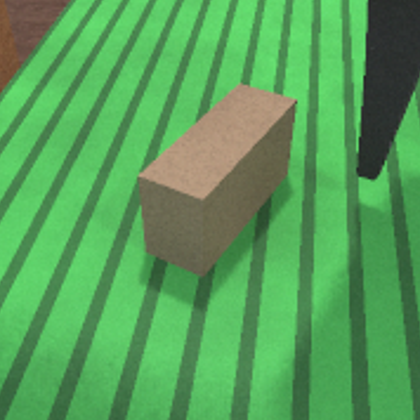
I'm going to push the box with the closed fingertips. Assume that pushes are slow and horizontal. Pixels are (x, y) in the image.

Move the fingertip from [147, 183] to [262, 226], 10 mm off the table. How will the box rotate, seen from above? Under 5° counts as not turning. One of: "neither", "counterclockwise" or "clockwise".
counterclockwise
